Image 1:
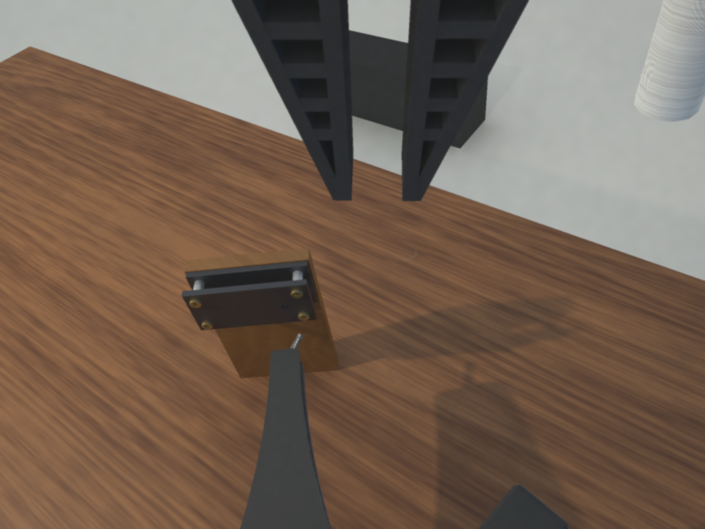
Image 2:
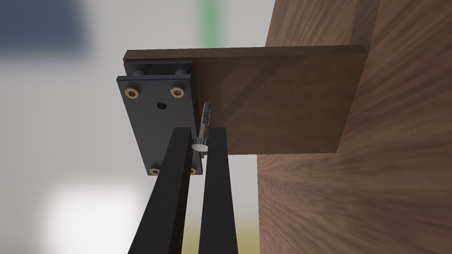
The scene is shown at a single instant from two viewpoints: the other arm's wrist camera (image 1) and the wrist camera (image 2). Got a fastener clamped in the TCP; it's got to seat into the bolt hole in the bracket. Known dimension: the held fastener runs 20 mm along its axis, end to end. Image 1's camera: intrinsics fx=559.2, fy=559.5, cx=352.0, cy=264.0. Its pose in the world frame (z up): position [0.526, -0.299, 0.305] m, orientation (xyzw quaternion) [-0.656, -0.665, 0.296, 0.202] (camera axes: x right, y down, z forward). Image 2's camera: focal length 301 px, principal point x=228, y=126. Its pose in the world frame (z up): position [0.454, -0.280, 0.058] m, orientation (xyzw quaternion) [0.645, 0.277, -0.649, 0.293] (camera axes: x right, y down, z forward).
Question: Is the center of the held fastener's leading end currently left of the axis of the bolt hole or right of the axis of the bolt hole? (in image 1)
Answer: Right

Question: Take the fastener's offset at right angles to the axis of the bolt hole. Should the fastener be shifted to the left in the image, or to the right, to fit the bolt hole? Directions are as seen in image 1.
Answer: It should be shifted to the left.

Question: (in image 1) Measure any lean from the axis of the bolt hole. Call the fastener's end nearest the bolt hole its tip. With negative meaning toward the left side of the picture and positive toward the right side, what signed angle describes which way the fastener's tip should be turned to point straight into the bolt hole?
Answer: -21°

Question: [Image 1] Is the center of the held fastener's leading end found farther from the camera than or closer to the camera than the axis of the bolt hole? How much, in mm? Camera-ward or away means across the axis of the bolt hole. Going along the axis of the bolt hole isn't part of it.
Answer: 19 mm farther

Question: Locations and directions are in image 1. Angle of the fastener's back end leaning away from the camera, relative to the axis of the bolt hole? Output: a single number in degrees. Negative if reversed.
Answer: -2
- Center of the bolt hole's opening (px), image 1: x=285, y=306
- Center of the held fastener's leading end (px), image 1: x=300, y=335
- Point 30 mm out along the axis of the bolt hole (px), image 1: x=281, y=358
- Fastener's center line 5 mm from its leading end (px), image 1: x=296, y=342
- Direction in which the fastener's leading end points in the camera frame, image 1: [0.33, -0.65, 0.68]
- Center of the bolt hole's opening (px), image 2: x=161, y=105
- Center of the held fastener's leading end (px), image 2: x=207, y=103
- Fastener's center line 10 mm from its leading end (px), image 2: x=204, y=125
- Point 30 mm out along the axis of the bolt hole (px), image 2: x=148, y=159
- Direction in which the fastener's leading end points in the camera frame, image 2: [0.11, -0.88, 0.46]
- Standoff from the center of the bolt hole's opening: 4 mm
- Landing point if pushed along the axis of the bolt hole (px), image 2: x=208, y=97
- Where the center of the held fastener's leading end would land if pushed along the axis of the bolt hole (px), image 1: x=300, y=329
